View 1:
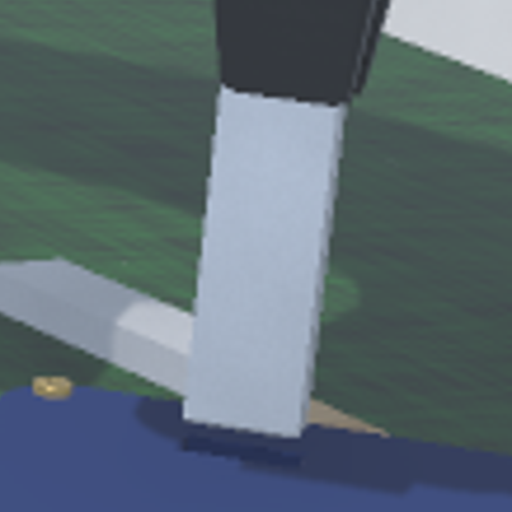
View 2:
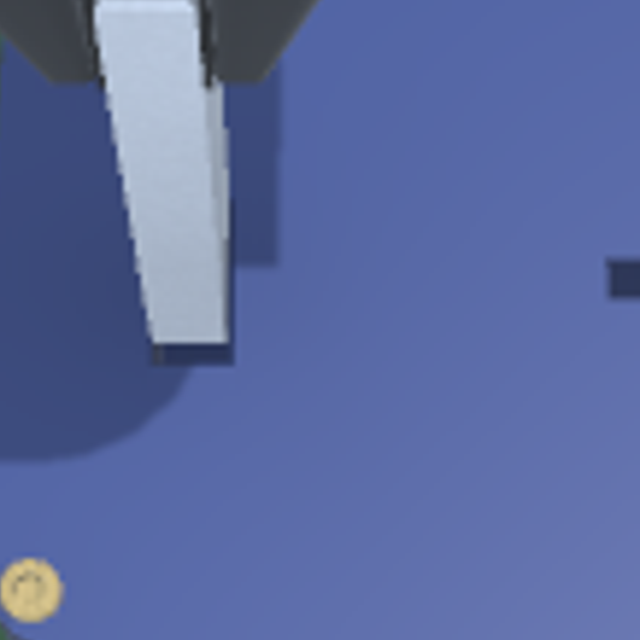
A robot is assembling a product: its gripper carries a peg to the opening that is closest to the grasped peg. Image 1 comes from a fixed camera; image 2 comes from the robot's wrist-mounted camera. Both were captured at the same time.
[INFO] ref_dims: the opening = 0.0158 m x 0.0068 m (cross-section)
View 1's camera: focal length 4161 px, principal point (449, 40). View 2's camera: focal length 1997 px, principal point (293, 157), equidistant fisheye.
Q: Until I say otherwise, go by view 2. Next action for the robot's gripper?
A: It's lined up and straight, so push it straight in.
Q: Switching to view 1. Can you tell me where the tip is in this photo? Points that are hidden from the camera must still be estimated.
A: (244, 424)
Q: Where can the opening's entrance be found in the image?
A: (241, 451)
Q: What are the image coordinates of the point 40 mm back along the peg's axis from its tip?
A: (279, 127)
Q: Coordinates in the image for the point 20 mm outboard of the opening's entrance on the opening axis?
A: (258, 304)
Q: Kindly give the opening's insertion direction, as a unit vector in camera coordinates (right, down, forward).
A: [-0.12, 0.98, 0.18]
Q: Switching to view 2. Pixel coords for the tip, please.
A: (191, 264)
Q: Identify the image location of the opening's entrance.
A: (193, 280)
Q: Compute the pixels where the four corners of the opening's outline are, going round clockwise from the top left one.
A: (157, 199), (232, 199), (230, 363), (152, 363)
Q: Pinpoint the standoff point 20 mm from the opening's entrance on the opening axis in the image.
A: (181, 182)
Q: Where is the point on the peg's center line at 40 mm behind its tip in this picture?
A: (164, 34)
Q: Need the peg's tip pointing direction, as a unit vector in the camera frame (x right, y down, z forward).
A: [0.00, 0.45, 0.90]
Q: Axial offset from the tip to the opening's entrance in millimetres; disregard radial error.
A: 4 mm
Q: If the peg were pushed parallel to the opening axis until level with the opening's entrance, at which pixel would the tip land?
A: (193, 280)
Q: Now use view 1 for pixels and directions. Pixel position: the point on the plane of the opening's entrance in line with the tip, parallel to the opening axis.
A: (241, 451)
